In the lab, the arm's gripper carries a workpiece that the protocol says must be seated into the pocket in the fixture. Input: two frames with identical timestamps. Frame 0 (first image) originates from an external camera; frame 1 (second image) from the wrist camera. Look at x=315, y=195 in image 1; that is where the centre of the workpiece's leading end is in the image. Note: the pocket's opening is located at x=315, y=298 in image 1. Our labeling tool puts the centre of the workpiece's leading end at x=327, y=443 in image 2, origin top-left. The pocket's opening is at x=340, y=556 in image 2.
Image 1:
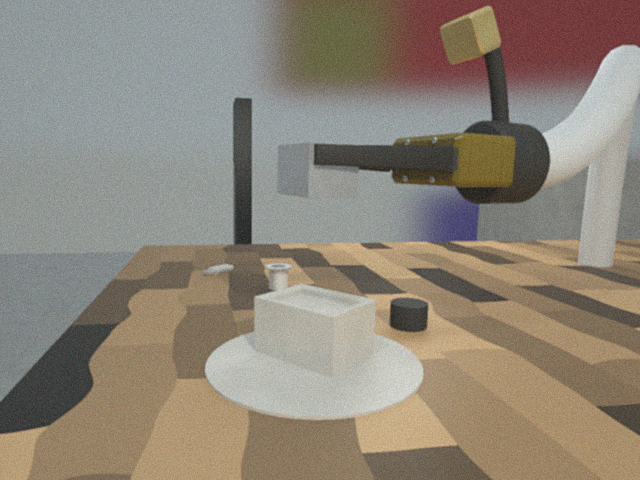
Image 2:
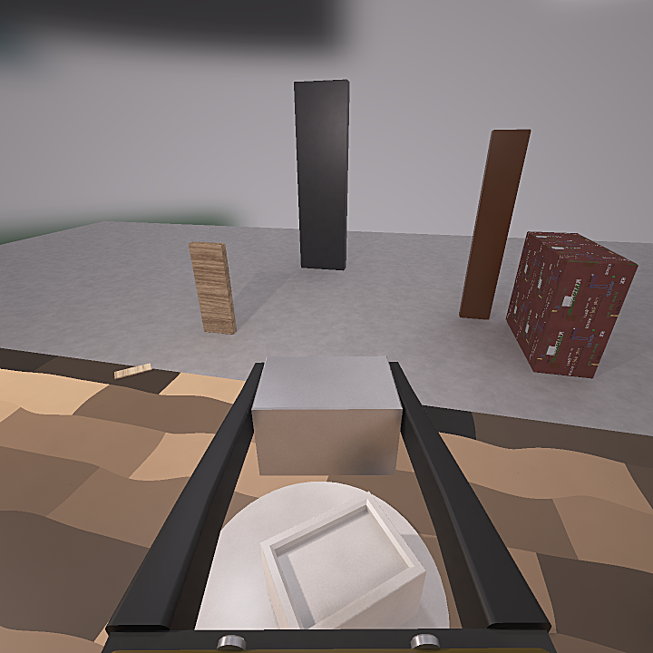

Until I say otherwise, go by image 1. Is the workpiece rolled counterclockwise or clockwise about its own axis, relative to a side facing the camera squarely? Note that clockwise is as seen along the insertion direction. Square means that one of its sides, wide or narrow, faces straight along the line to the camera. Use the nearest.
Counterclockwise
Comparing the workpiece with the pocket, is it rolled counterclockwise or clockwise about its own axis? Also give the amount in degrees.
27 deg clockwise
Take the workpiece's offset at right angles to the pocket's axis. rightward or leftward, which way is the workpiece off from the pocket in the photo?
leftward
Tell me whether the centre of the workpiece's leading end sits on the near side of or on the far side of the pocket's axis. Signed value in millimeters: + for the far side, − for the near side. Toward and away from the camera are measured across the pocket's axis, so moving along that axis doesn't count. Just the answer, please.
-8
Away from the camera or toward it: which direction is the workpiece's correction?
Away from the camera.
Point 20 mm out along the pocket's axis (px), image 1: x=315, y=272
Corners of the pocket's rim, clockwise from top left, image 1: x=266, y=296, x=301, y=286, x=364, y=299, x=331, y=312
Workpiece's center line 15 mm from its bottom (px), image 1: x=315, y=174
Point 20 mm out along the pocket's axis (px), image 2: x=340, y=532
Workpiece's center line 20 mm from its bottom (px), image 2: x=327, y=408
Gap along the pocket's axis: 78 mm
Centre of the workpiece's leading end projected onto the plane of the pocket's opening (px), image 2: x=327, y=547
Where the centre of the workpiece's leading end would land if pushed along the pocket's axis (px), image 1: x=313, y=301
